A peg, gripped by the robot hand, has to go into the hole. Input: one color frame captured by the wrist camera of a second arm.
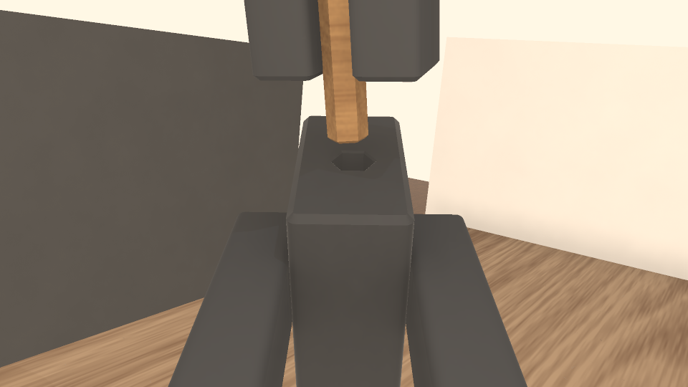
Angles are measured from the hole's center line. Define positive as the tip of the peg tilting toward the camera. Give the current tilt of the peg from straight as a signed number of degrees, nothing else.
10
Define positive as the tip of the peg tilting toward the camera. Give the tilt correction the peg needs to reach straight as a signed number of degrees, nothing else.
-10
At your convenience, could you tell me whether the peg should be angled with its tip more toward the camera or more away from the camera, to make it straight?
Away
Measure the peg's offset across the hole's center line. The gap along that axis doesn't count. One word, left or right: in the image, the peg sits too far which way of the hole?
left
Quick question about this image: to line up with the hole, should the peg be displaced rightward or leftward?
It should be displaced rightward.
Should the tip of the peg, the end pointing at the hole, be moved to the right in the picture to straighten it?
No
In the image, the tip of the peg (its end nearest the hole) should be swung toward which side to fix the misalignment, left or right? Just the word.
left
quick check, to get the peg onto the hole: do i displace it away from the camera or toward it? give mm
toward the camera, 2 mm
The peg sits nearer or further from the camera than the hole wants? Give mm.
Further, 2 mm.
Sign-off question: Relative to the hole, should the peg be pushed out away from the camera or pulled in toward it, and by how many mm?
In toward the camera, 2 mm
